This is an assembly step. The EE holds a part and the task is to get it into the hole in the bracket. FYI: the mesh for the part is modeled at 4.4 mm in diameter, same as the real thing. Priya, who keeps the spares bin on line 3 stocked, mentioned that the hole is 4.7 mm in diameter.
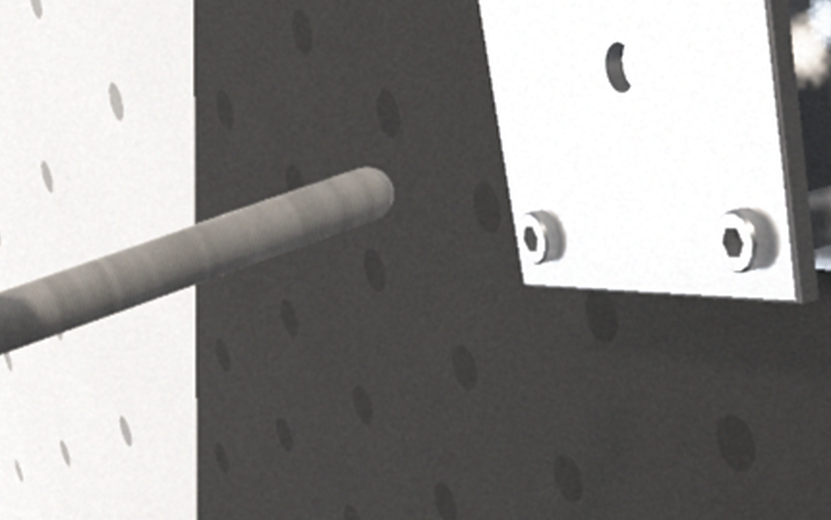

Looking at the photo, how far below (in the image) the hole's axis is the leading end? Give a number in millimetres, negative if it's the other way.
5.6

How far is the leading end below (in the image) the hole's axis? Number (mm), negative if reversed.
5.6

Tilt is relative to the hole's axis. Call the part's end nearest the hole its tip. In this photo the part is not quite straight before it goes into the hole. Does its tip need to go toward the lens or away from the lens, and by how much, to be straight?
Toward the lens, 4°

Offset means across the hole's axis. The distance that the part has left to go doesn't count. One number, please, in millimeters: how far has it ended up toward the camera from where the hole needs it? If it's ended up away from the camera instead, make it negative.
+1.8 mm

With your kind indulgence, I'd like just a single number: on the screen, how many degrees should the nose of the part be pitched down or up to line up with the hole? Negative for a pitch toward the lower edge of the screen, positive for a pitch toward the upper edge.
-5°
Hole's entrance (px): (619, 67)
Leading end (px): (388, 186)
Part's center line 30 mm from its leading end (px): (64, 300)
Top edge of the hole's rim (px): (615, 41)
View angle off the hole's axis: 54°
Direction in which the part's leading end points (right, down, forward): [0.81, -0.39, 0.44]
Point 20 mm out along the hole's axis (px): (430, 107)

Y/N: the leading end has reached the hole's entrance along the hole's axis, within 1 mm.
No
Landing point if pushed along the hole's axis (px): (641, 128)
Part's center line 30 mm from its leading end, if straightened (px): (45, 266)
